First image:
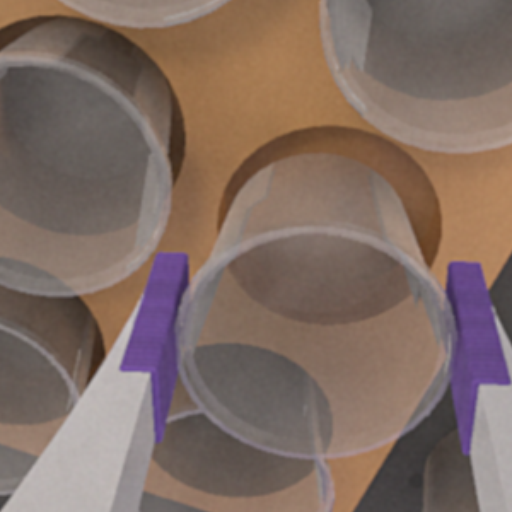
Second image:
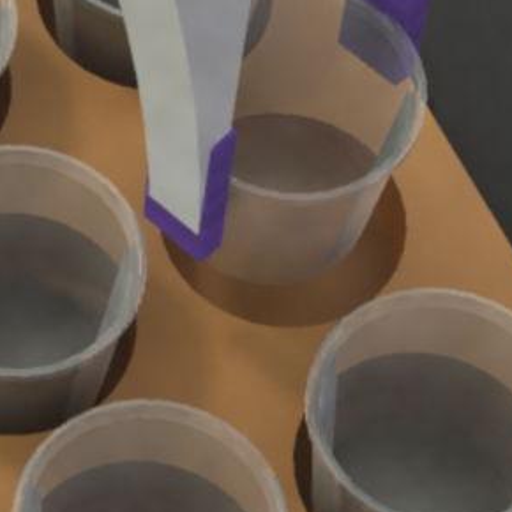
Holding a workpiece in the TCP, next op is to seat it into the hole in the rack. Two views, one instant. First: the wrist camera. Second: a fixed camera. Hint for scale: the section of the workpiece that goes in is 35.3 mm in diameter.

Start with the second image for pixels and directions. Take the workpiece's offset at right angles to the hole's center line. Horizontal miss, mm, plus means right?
-3 mm

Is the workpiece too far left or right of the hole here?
left

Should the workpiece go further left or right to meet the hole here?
right

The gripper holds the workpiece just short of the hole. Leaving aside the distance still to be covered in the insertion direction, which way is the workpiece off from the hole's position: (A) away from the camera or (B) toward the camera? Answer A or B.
B

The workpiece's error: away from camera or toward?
Toward the camera.
